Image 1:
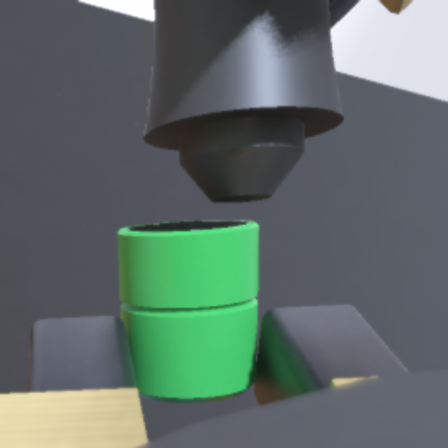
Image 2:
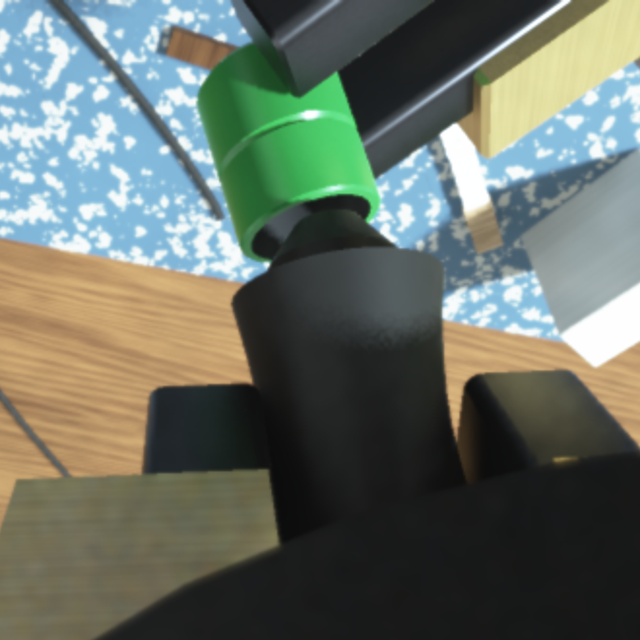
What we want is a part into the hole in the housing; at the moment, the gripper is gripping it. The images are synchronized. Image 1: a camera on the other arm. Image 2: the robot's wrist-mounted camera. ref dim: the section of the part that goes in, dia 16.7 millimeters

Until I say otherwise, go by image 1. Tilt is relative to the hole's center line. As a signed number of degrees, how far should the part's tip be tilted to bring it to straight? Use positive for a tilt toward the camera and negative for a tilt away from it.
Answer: -10°
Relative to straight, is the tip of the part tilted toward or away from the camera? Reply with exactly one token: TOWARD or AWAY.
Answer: TOWARD
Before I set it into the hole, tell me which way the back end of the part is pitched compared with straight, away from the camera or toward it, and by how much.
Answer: Away from the camera by 10°
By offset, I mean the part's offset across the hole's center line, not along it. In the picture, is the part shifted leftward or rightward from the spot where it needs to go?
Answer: It's shifted rightward.
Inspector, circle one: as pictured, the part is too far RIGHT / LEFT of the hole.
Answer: Right
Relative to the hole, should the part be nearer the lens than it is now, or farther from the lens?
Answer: Farther
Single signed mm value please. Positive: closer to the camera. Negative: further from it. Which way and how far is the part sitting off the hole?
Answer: 0.9
